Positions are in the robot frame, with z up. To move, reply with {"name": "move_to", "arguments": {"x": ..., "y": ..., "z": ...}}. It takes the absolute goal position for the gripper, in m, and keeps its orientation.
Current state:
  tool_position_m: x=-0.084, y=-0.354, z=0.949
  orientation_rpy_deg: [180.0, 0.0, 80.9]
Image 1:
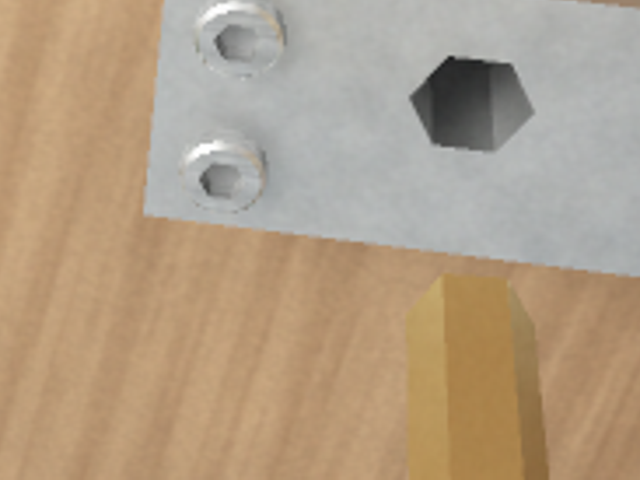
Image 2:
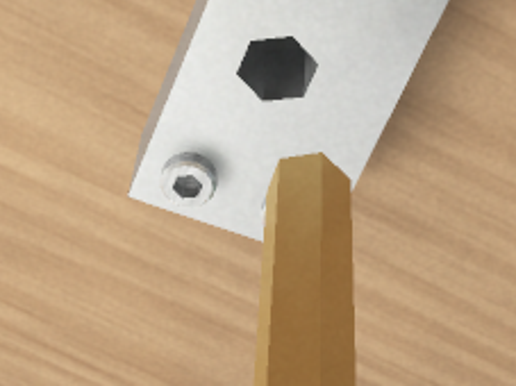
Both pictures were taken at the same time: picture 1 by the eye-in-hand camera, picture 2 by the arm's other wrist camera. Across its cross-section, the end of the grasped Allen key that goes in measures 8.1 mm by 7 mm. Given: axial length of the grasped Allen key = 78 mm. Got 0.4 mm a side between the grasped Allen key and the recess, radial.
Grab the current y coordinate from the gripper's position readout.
-0.354
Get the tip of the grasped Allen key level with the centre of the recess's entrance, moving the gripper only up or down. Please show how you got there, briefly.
Now at x=-0.084, y=-0.354, z=0.949
Move by x=0.000, y=0.000, z=-0.016
x: -0.084 + 0.000 = -0.084
y: -0.354 + 0.000 = -0.354
z: 0.949 - 0.016 = 0.933
Answer: {"name": "move_to", "arguments": {"x": -0.084, "y": -0.354, "z": 0.933}}
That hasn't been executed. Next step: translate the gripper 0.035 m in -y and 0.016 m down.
{"name": "move_to", "arguments": {"x": -0.084, "y": -0.389, "z": 0.933}}
